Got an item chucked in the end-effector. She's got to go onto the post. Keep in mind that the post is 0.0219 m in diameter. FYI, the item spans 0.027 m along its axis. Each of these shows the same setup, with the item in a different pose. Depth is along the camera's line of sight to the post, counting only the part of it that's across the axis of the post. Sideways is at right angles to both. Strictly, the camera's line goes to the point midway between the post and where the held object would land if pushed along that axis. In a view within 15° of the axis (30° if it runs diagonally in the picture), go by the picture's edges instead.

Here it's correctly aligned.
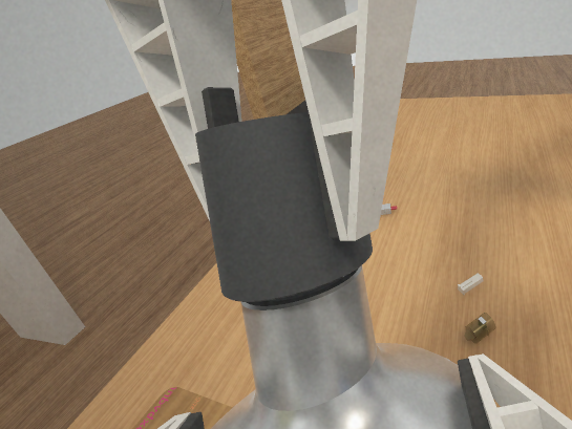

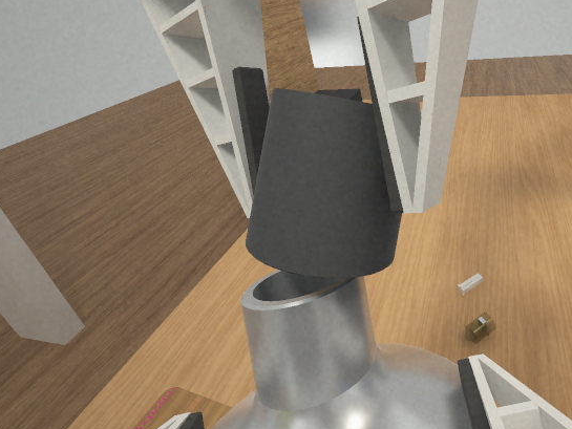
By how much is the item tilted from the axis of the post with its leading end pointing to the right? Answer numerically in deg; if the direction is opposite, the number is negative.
-19
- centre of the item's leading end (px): [323, 246]

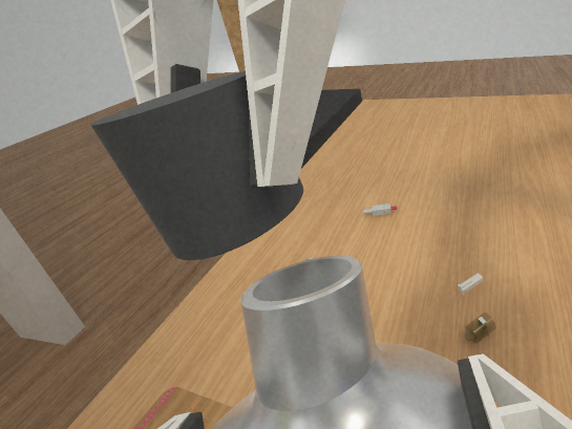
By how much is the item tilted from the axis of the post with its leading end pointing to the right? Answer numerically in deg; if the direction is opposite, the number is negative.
+14
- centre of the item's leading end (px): [242, 214]

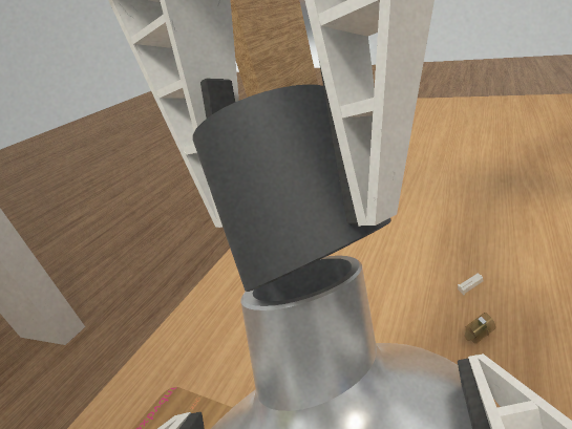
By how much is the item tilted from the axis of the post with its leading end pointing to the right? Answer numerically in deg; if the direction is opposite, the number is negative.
+11
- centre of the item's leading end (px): [323, 253]
